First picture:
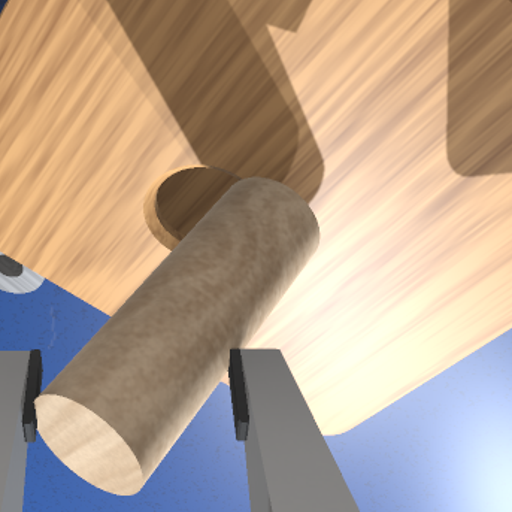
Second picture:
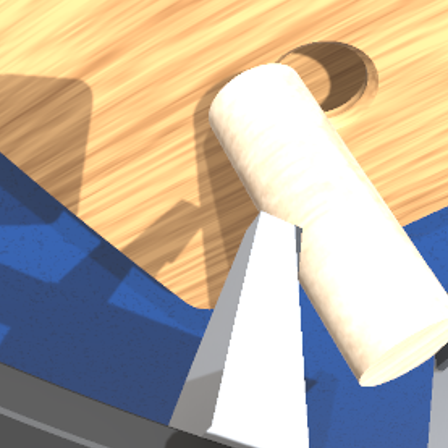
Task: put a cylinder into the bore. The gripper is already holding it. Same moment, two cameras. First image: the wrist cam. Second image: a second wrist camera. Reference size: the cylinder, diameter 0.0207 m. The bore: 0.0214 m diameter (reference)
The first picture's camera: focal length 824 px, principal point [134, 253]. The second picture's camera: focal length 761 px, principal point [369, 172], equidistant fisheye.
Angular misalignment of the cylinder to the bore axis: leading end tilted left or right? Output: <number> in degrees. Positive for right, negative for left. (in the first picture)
21

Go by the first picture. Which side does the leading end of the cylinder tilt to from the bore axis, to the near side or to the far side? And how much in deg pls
Near side, 4°

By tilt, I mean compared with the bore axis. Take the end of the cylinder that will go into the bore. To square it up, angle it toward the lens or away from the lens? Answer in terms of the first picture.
Away from the lens

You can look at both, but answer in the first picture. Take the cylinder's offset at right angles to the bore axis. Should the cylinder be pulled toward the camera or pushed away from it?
pushed

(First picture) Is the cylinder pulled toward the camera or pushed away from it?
pulled
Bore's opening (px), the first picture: [203, 215]
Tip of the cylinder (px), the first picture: [270, 222]
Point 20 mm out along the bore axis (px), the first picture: [187, 281]
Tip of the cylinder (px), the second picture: [255, 102]
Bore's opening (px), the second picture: [320, 89]
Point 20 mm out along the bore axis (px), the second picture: [336, 154]
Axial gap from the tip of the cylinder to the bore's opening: 5 mm
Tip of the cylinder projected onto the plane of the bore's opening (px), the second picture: [253, 85]
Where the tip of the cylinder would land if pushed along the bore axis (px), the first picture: [272, 205]

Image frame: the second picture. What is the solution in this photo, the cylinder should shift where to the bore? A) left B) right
B

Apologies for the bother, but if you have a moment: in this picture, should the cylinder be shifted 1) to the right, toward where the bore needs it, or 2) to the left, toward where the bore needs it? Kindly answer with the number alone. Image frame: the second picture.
1
